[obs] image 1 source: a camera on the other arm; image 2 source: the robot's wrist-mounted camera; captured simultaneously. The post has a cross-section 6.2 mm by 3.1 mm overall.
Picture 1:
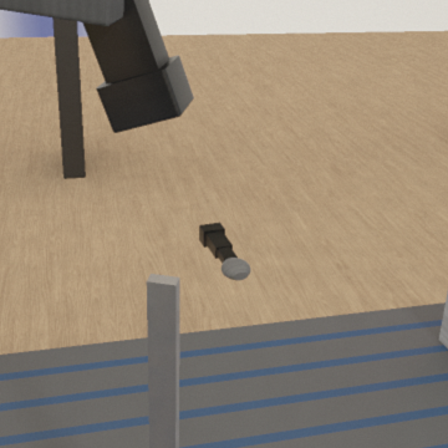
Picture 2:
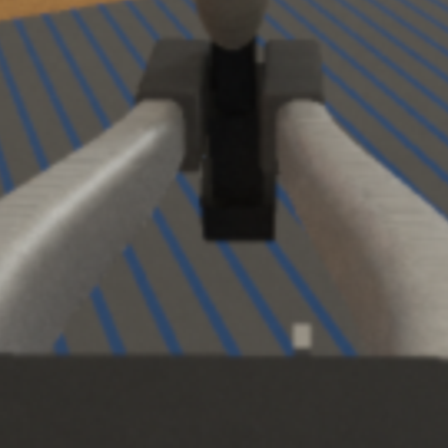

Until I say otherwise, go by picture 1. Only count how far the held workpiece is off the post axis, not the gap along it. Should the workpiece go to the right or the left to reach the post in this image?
The right
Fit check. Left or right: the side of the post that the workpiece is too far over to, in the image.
Left
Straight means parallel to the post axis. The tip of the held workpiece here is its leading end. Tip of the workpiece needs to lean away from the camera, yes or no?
Yes
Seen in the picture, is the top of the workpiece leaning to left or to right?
left
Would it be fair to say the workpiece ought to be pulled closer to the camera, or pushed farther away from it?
pulled
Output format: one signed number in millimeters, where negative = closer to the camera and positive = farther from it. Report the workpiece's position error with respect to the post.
11
